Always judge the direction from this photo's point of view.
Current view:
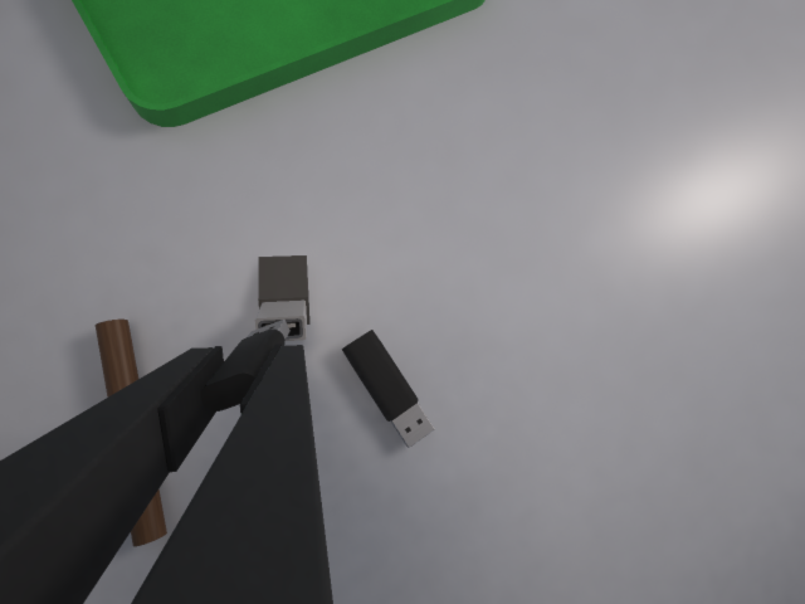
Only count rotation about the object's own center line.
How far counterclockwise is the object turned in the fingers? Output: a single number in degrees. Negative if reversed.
+19.5
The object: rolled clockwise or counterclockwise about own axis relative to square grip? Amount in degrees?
counterclockwise, 19.5°
